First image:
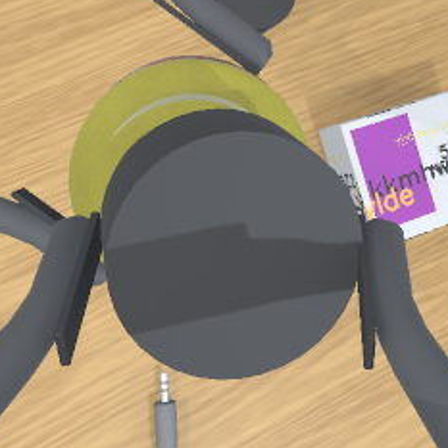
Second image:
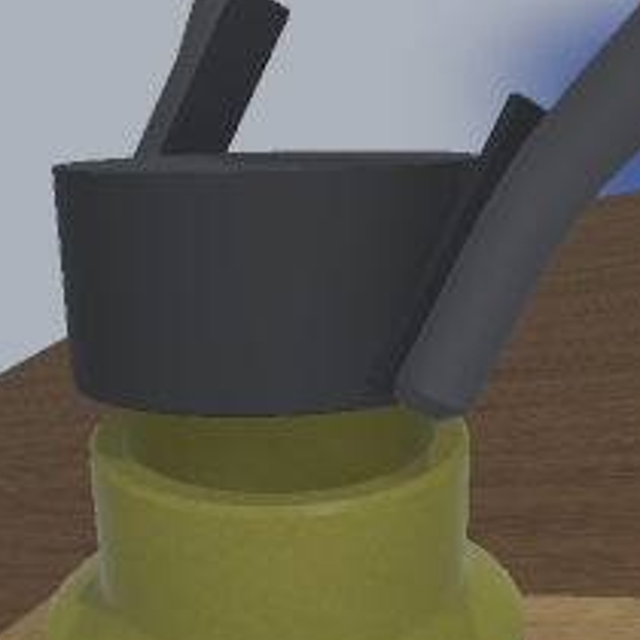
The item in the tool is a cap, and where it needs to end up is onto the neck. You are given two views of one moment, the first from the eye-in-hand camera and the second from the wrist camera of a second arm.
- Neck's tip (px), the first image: (193, 201)
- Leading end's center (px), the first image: (216, 219)
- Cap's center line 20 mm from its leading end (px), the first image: (237, 255)
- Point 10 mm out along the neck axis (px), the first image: (193, 213)
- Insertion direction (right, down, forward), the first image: [-0.12, -0.12, 0.99]
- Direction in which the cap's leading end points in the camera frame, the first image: [-0.26, -0.19, 0.95]
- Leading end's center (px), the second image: (279, 371)
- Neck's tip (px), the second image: (280, 427)
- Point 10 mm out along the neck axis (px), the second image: (277, 335)
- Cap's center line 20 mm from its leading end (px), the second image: (269, 178)
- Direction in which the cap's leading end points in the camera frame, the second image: [0.02, 0.96, 0.29]
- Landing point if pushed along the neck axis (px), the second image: (280, 409)
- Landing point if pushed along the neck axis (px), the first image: (215, 214)
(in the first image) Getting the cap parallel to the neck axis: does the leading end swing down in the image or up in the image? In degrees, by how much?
Down, 4 deg
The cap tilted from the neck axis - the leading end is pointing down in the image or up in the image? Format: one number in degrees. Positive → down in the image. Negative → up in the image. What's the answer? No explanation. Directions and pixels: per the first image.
-4
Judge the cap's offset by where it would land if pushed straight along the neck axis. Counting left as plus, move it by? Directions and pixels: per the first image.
4.3 mm
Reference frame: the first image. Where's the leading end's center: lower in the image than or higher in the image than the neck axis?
Lower
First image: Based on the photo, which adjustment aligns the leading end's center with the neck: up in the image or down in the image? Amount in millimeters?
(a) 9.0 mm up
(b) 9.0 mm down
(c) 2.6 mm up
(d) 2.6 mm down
c
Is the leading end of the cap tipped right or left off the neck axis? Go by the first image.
Left
